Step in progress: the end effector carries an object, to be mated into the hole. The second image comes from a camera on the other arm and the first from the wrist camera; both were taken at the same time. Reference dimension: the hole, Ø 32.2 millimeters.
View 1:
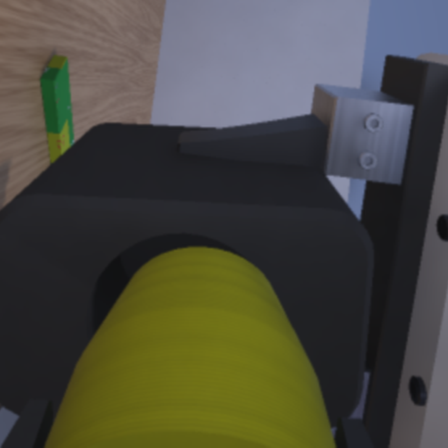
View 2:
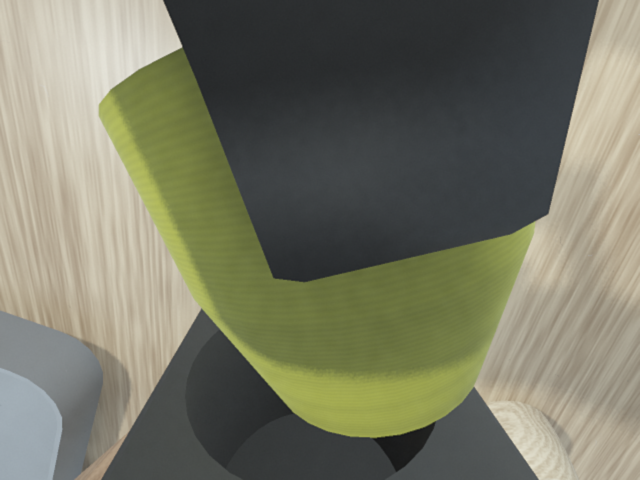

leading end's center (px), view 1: (200, 309)
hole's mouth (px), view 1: (180, 324)
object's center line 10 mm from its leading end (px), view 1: (196, 369)
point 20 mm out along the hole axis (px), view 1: (170, 426)
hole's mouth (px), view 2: (313, 360)
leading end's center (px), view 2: (368, 340)
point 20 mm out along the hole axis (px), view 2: (316, 218)
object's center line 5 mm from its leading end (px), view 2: (361, 305)
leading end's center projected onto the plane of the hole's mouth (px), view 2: (365, 376)
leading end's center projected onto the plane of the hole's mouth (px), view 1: (200, 288)
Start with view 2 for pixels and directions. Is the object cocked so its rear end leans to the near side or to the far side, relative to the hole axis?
near side
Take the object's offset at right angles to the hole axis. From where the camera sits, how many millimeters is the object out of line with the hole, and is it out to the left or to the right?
6.9 mm, to the right
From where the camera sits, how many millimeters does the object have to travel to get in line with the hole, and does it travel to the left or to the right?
6.9 mm, to the left
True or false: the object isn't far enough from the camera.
True
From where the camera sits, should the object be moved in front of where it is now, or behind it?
behind
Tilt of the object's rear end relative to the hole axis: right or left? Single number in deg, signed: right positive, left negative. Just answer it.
-14
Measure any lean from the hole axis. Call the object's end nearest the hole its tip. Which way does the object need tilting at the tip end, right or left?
Left
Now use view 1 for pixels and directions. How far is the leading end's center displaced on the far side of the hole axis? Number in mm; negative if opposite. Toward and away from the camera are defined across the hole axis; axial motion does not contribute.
-6.6
